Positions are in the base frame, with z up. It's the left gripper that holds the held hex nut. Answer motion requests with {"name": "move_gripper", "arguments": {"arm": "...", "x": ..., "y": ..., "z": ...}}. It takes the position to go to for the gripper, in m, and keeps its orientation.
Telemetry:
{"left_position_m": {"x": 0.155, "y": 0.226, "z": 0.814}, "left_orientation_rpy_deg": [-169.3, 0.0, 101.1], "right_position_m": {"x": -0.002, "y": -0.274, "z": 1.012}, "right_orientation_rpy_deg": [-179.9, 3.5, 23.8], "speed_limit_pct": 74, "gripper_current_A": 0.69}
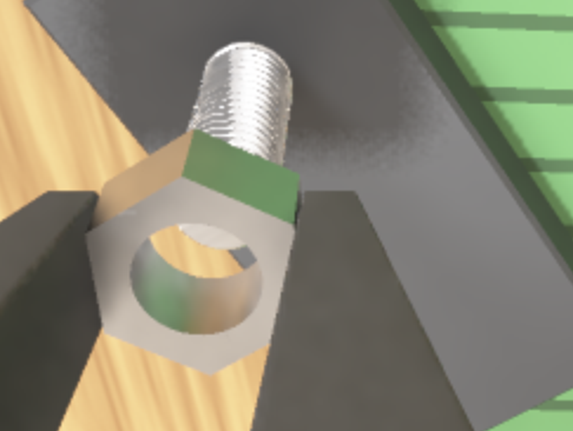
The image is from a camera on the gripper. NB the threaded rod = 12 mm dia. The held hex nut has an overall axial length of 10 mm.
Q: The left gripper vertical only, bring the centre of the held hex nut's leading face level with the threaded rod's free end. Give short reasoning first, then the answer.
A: Now at {"x": 0.155, "y": 0.226, "z": 0.814}
Move by {"x": 0.000, "y": 0.000, "z": -0.011}
x: 0.155 + 0.000 = 0.155
y: 0.226 + 0.000 = 0.226
z: 0.814 - 0.011 = 0.803
Answer: {"name": "move_gripper", "arguments": {"arm": "left", "x": 0.155, "y": 0.226, "z": 0.803}}

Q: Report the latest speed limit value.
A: 74%
